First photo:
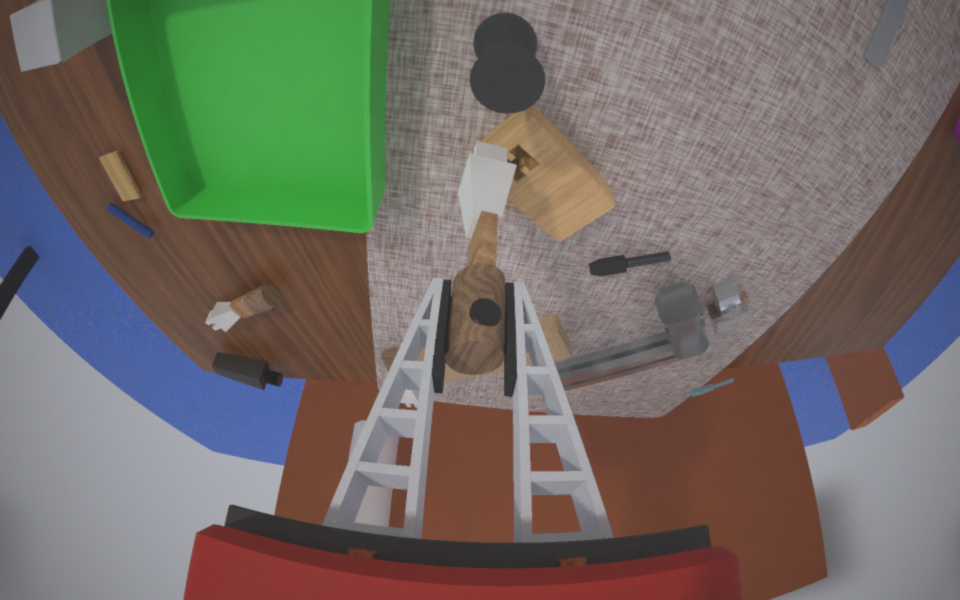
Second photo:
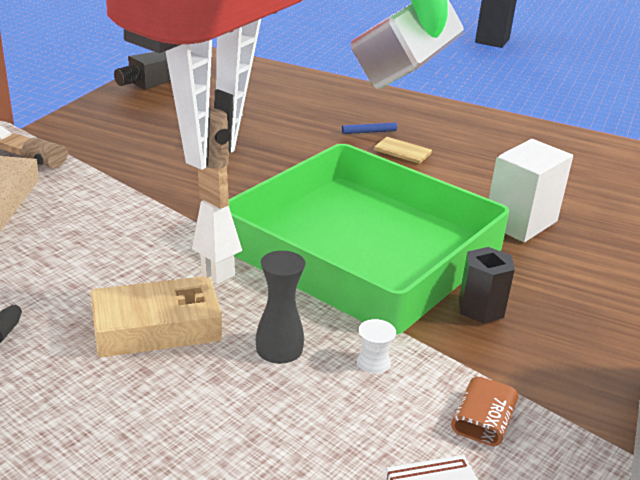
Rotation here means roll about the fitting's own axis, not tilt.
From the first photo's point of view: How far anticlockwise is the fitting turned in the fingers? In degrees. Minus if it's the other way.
-13
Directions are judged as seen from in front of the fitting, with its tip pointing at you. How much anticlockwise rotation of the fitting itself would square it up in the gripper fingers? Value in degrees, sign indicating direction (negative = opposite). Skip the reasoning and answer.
-13
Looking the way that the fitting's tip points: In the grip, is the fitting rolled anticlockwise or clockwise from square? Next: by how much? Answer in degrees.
clockwise, 13°
